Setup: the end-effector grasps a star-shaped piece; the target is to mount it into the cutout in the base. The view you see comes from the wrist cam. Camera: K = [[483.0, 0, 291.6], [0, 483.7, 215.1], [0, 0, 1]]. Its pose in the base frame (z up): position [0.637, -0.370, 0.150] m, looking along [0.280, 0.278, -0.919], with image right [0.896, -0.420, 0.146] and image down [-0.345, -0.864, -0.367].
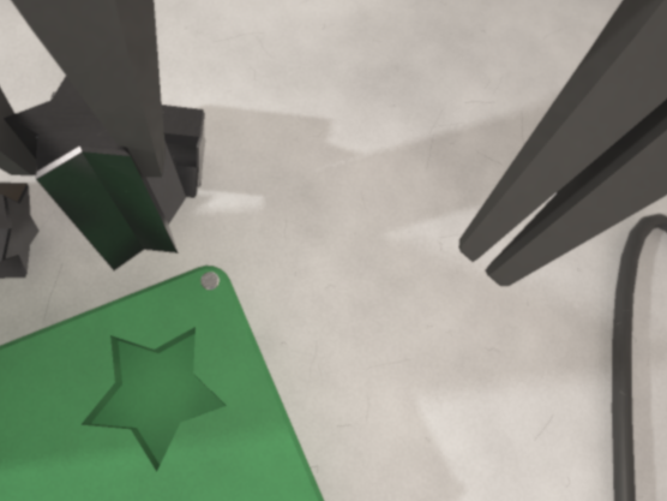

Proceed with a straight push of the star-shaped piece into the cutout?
No. Swing the star-shaped piece's tail end 8° right and 7° down in the image, pivoting on its tip. Turn it 26° counterclockwise, as seen from its tail end. Move the star-shaped piece 8 mm right and 42 mm down in the image. Then guide it straight in.
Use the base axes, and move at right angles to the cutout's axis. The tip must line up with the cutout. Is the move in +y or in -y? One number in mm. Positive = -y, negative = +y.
+42
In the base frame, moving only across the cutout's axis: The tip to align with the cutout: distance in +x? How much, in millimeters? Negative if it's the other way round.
-11
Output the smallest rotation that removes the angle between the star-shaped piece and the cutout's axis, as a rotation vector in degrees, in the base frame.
[10, 5, 0]
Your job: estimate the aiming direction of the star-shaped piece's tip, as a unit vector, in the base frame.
[0.08, -0.17, -0.98]
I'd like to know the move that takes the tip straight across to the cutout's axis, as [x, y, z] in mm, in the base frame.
[-10.7, -41.6, 0.0]
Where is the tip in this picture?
(140, 225)
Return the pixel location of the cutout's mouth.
(154, 390)
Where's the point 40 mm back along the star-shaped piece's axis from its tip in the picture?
(85, 133)
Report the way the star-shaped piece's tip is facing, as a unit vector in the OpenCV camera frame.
[0.00, 0.48, 0.88]
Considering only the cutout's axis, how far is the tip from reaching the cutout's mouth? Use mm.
Can't tell exactly from nearly end-on: probably 0 to 11 mm. A look from the side would settle it.
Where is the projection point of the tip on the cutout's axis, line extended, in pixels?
(153, 390)
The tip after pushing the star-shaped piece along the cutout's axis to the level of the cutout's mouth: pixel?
(141, 228)
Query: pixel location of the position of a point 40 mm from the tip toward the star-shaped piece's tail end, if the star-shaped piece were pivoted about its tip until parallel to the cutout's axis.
(111, 154)
